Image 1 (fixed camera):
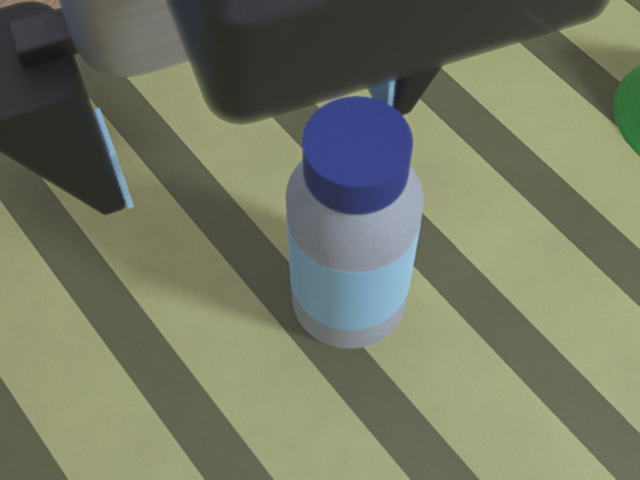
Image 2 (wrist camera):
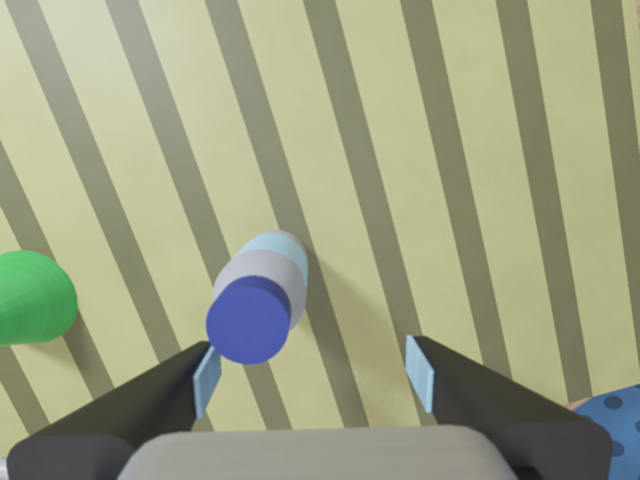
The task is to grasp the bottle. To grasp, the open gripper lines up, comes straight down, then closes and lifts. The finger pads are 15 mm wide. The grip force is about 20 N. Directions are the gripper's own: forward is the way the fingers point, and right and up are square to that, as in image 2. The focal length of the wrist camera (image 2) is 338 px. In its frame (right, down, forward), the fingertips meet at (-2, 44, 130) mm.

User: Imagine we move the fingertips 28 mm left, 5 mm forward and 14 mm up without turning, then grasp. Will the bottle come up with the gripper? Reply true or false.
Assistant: true
